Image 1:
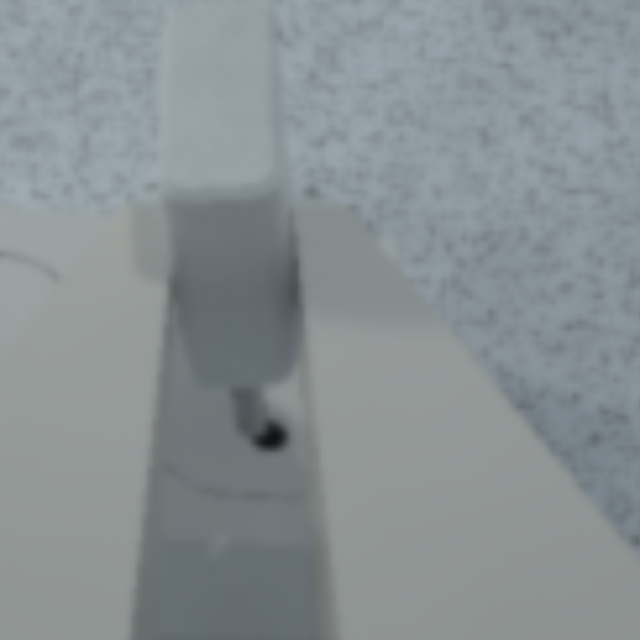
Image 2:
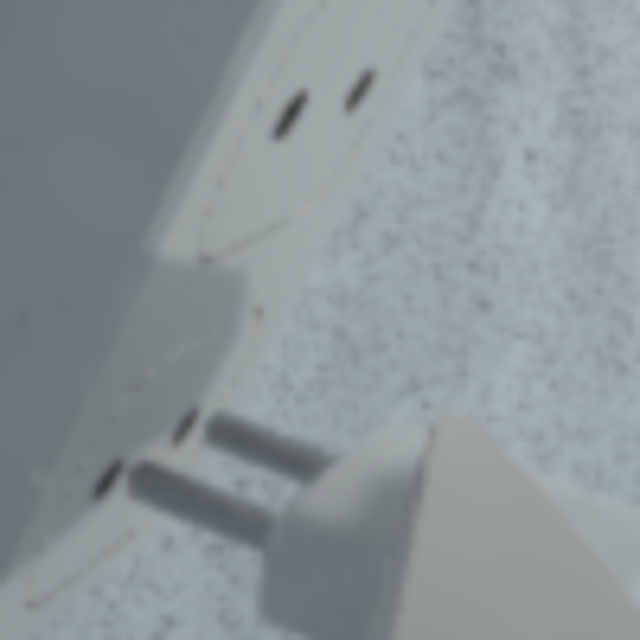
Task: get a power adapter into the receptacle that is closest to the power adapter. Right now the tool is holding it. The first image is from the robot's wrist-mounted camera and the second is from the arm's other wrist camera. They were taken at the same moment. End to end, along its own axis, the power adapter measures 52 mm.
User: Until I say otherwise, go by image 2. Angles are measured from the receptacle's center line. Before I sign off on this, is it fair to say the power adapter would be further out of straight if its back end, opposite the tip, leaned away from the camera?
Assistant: No

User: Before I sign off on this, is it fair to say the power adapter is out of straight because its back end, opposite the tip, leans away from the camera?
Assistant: No

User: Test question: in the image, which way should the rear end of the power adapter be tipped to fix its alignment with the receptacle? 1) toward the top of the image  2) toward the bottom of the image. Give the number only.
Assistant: 2

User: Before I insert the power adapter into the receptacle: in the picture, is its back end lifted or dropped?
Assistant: Lifted

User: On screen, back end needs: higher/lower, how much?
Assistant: Lower, 11.5°

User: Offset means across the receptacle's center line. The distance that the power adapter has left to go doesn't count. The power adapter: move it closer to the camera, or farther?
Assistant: Farther

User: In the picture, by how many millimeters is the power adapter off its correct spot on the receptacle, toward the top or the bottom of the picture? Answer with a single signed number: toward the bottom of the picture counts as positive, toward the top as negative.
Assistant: -1.8 mm

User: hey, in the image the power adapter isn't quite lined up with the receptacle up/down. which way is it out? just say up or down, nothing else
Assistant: up

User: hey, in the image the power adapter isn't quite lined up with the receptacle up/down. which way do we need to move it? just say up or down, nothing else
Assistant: down
